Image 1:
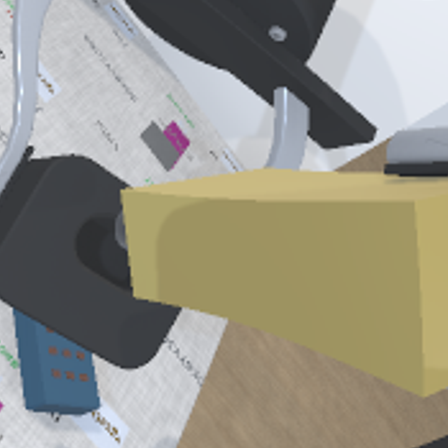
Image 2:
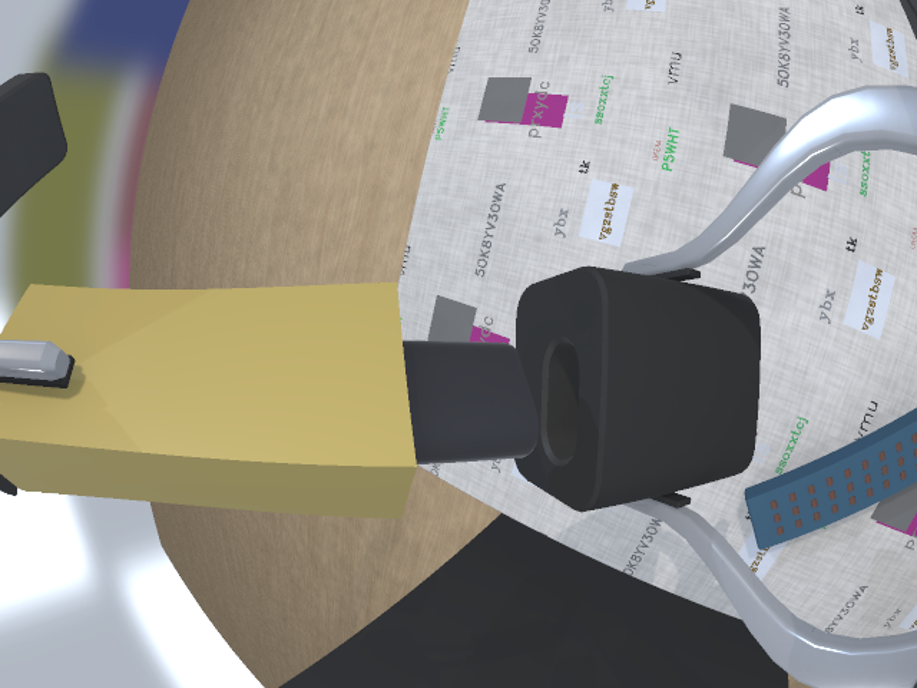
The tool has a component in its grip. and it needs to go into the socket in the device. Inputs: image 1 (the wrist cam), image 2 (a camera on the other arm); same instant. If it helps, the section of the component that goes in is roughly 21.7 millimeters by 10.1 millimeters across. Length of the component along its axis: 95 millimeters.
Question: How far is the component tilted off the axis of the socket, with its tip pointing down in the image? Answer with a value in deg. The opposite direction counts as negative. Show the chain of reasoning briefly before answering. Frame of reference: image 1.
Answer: Tip at (157, 223)
50 mm back along its center line: (291, 241)
If it were straight, that would be at (289, 238)
The difference has a component of 2.9 px down in the image
At about 6.2 px/mm, that's 2.9 / 6.2 = 0.5 mm
Its back end leans asin(0.5 / 50) = 1° that way, so its tip points up in the image
So: -1
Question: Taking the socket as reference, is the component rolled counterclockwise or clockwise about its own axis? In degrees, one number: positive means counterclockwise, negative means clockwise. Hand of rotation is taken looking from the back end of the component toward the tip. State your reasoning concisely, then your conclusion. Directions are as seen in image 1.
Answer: Across its tip, its midline runs from (155, 202) to (160, 245)
Matched to the socket, that would run from (168, 205) to (147, 242)
So it's rolled about 40° counterclockwise
So: +40
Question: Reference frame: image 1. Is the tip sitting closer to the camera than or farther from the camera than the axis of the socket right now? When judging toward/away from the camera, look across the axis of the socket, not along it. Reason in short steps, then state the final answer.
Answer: Image 1: tip at (157, 223), socket at (122, 256)
Image 2: tip at (517, 397), socket at (558, 401)
Let g be the gap along the axis, d the offset away from image 1's camera, and s the offset downward in image 1
s ≈ -8.8 mm
In image 1 it looks 5.9 mm out along the axis: 0.39 g + 0.92 d + 0.06 s = 5.9
In image 2 it looks 7.0 mm out along the axis: 0.87 g - 0.13 d + 0.48 s = 7.0
Solving: g = 13.1 mm, d = 1.4 mm
So: farther
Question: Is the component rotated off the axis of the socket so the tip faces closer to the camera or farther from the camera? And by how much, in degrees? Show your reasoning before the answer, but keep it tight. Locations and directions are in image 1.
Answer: If it were straight, the component would be seen about 25° from end-on
It's seen about 26° from end-on
Its back end leans 26 - 25 = 1° farther from the camera, so its tip points closer to the camera
So: 1 degree closer
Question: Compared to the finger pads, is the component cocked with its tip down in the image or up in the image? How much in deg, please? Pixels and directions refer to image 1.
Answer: 1 degree up
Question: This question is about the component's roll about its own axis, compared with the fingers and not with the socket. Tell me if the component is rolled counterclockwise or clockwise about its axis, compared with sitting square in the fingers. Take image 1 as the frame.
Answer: counterclockwise
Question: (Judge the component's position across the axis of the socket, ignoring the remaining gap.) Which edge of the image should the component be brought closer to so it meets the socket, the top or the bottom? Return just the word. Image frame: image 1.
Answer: bottom
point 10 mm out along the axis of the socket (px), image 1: (139, 260)
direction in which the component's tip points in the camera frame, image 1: [-0.40, 0.00, 0.92]
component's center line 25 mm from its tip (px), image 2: (369, 399)
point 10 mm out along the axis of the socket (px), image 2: (514, 403)
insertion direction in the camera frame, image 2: [0.95, 0.03, 0.31]
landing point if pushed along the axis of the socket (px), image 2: (581, 396)
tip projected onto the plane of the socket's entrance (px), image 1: (134, 221)
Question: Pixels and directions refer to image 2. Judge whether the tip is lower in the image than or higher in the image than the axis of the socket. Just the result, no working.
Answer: higher
